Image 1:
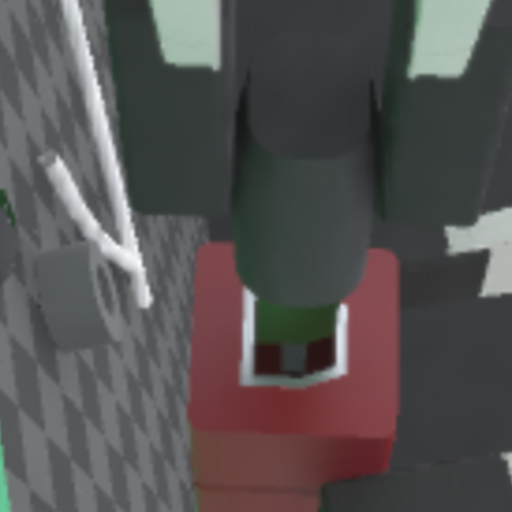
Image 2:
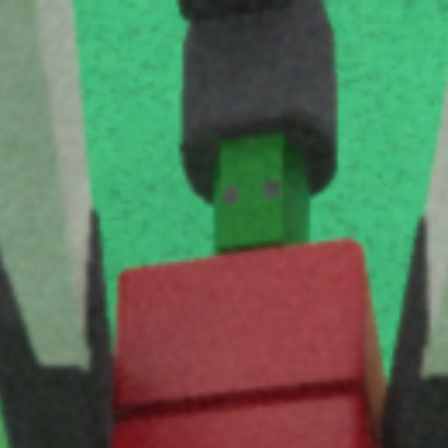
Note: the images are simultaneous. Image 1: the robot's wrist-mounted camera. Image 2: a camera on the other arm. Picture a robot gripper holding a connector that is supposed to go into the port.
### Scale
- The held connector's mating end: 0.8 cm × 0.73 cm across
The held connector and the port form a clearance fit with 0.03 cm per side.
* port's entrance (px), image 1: (294, 337)
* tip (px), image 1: (296, 306)
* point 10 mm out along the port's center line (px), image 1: (298, 284)
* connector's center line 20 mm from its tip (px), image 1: (304, 182)
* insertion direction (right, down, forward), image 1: [-0.03, 0.35, 0.94]
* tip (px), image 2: (258, 274)
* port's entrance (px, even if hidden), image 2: (258, 332)
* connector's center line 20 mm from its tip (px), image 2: (259, 97)
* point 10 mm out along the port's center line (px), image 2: (258, 238)
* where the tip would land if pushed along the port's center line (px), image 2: (258, 332)
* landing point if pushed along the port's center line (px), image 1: (294, 337)
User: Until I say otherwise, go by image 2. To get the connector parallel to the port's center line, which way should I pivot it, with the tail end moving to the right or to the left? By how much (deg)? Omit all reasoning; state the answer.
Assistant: 0.0°
